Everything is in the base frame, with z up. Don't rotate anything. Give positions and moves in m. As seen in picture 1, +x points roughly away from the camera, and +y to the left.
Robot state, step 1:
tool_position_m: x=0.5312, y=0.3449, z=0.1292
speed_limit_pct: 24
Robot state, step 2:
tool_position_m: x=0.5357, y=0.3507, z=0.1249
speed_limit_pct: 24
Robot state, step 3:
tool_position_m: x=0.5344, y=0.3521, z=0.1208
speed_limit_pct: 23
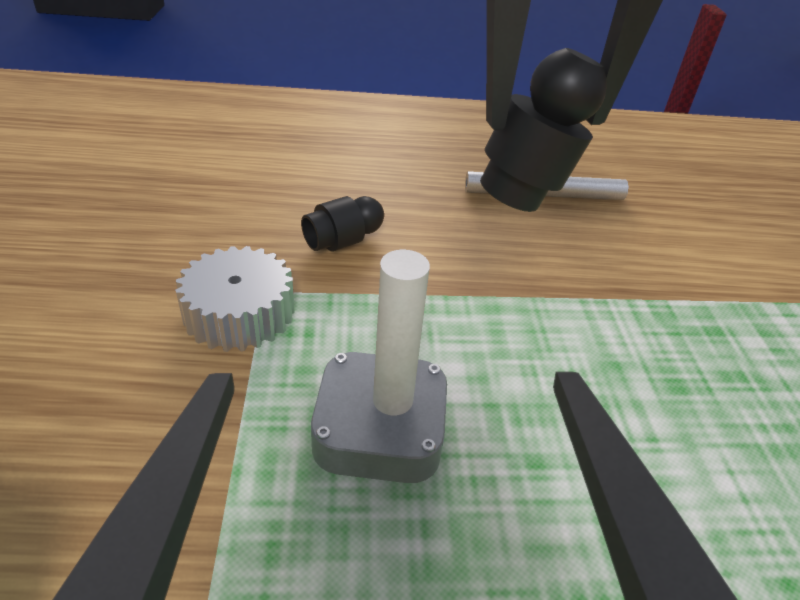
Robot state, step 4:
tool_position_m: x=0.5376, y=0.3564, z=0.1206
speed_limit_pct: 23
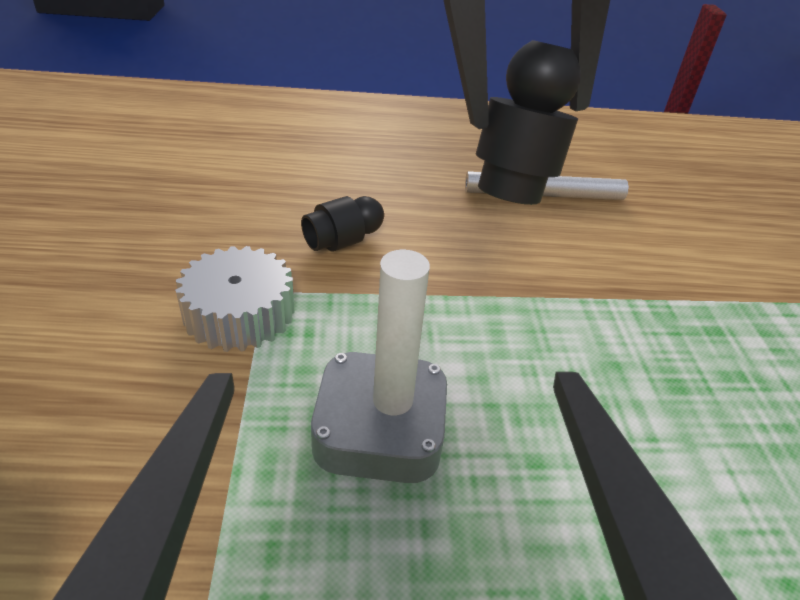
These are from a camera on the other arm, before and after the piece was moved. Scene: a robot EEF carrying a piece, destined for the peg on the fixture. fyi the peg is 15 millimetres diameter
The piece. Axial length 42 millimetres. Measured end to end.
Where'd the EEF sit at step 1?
x=0.5312, y=0.3449, z=0.1292

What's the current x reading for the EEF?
0.5376 m
